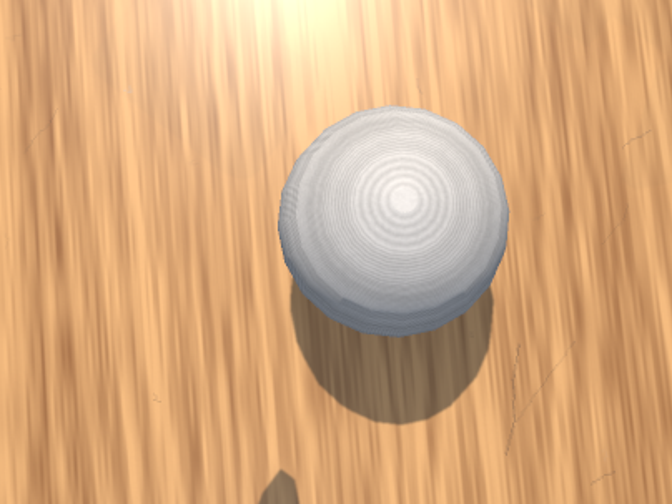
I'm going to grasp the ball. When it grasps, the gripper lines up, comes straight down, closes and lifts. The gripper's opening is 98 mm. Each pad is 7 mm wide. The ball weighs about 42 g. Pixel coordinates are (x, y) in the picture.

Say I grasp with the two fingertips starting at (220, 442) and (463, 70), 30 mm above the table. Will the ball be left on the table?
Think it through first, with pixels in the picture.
Way in: clear.
The fingers overlap it by 21 mm from their tips.
Width at the pads: 49 mm
Once gripped, the pads press on it about 15° from head-on.
Weight: about 42 g
Center of mass: (392, 222), 5 mm horizontally from the middle of where it's gripped
The pads can hold that.
Answer: No
